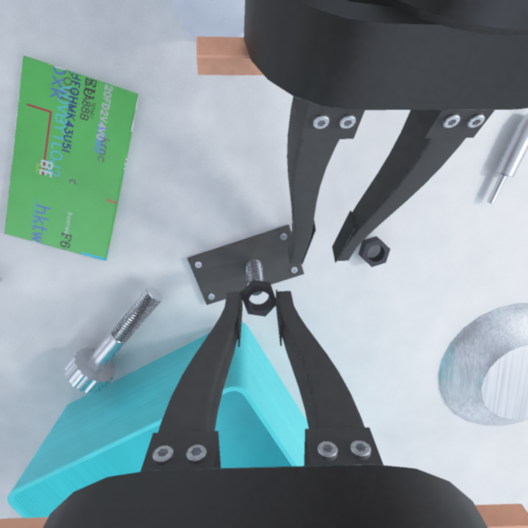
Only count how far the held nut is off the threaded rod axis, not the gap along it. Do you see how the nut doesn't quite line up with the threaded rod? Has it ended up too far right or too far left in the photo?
It's ended up too far right.
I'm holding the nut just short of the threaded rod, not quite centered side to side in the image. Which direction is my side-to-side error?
Rightward.
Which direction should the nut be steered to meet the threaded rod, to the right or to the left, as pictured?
It should be steered to the left.
